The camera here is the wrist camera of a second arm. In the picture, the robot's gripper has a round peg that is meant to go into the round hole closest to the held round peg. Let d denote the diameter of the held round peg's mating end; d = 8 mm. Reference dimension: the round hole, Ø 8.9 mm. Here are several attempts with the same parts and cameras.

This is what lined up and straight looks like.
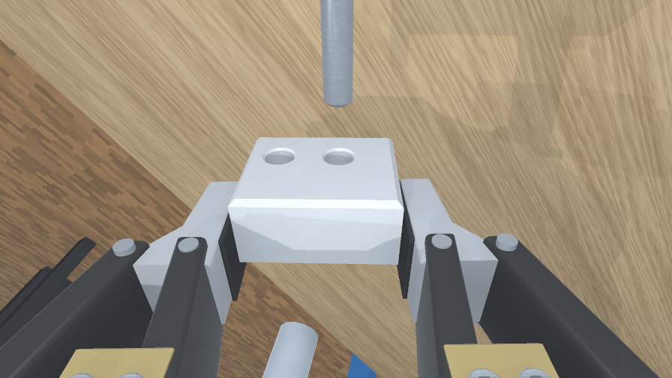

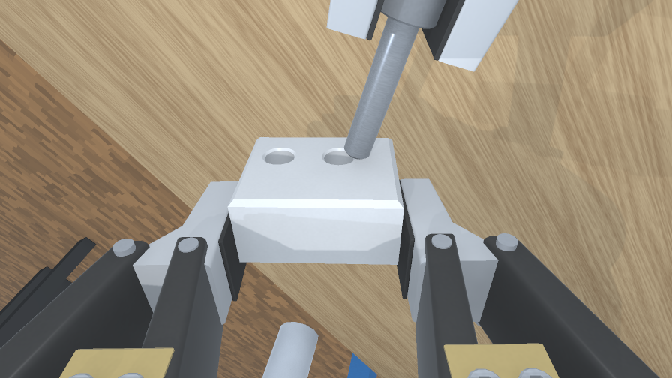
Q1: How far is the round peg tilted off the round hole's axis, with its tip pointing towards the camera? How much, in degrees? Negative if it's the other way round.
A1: -3.9
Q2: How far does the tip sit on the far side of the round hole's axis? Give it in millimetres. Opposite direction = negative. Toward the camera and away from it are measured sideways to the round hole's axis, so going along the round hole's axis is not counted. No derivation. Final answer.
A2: 0.0
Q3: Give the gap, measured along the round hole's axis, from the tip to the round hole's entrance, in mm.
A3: 1.0 mm

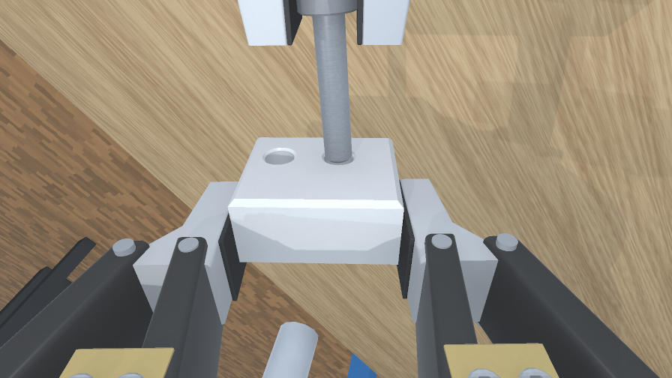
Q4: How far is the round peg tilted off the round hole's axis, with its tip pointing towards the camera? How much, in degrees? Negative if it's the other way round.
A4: 2.5
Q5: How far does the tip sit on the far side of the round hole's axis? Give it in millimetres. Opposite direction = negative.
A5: -1.8
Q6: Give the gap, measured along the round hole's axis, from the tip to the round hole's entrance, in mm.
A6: 0.4 mm

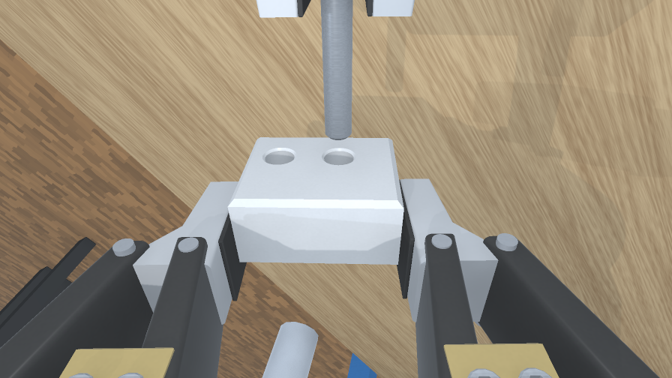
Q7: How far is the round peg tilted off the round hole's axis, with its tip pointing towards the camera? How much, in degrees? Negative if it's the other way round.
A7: 0.0
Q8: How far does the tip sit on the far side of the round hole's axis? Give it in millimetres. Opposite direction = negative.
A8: 4.4
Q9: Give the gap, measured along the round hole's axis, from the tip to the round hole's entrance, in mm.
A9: 4.7 mm

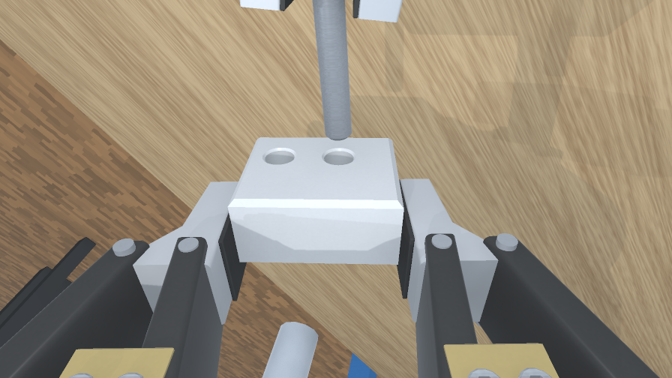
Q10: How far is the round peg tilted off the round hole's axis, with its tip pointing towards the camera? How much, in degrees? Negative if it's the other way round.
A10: -0.8
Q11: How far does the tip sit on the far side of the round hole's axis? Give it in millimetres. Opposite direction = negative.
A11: 3.8
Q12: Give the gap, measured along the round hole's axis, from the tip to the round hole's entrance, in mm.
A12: 4.9 mm

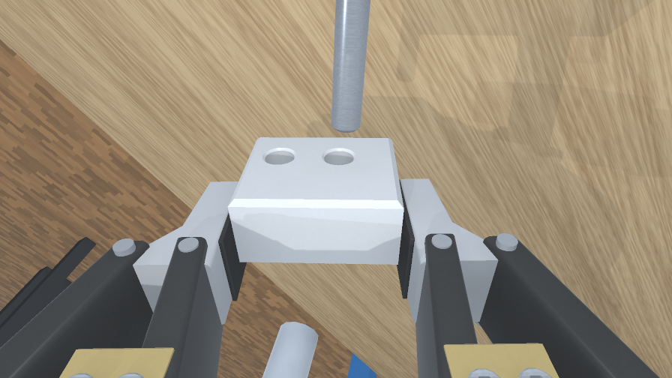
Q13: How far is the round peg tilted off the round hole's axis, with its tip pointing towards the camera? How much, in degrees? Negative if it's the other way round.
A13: 2.4
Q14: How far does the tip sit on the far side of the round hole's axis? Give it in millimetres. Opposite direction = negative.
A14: -5.0
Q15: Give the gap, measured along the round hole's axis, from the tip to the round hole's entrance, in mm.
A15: 11.7 mm

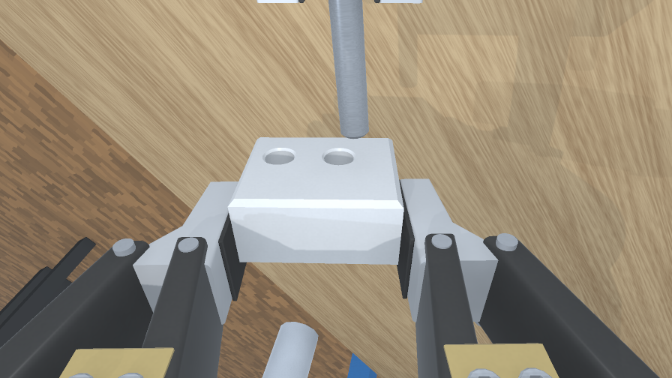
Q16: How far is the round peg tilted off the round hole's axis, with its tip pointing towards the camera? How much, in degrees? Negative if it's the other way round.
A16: 2.3
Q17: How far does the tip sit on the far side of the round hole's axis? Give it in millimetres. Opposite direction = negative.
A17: -2.1
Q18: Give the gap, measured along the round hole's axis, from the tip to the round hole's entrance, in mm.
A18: 8.4 mm

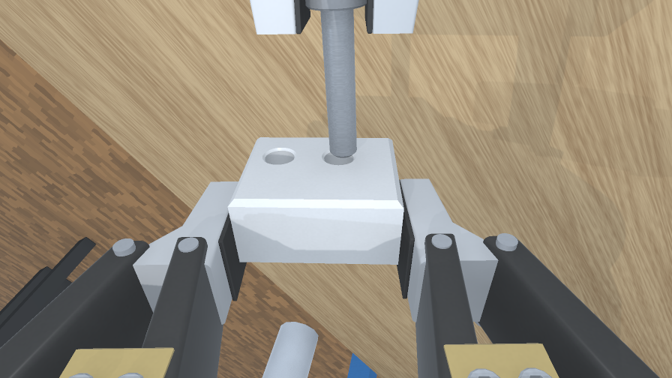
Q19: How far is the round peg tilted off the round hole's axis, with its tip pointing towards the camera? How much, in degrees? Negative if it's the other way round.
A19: 0.6
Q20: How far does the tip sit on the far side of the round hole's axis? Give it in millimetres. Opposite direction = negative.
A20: -0.8
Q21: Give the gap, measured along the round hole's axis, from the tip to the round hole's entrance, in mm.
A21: 1.6 mm
